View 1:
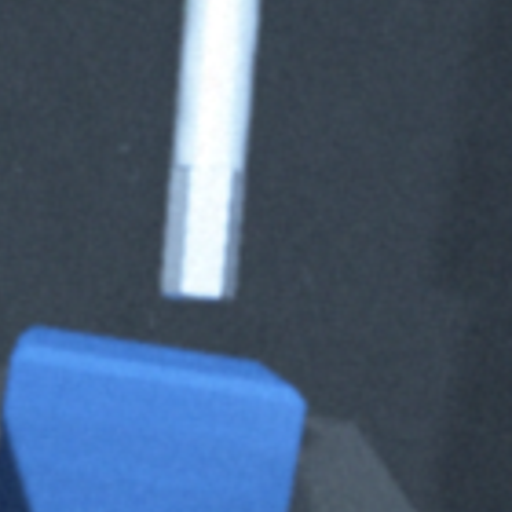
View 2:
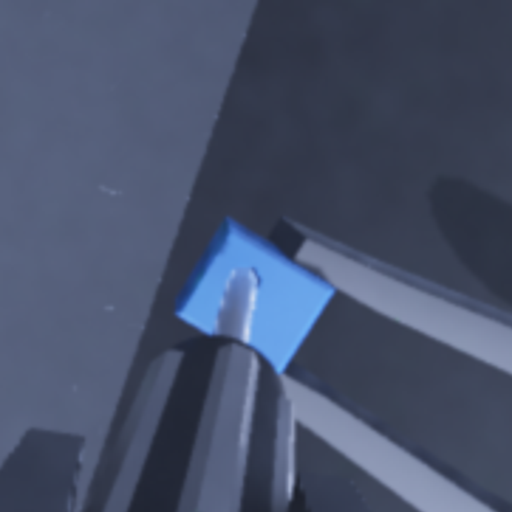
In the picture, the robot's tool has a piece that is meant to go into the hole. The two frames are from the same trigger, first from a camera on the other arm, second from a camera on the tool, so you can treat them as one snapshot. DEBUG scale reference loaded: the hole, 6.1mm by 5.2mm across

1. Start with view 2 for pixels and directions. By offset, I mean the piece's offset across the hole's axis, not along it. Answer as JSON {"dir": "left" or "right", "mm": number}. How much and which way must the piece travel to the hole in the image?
{"dir": "right", "mm": 0.8}
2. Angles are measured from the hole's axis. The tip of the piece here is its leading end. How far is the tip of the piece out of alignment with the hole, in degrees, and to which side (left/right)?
5.5 degrees, right
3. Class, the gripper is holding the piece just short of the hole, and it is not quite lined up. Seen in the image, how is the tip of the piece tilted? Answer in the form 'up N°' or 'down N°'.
up 2.1°
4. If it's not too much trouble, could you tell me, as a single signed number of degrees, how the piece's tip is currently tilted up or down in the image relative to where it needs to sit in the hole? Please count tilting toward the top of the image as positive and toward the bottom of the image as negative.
+2.1°
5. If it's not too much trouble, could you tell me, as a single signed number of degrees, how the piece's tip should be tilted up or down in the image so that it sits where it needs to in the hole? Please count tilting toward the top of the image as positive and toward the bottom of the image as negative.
-2.1°
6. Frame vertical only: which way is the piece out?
Toward the top
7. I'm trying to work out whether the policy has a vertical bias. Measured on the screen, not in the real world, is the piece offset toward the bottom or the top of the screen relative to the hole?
Top
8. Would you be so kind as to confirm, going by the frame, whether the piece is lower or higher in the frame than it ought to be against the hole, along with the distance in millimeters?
Higher, 1.0 mm
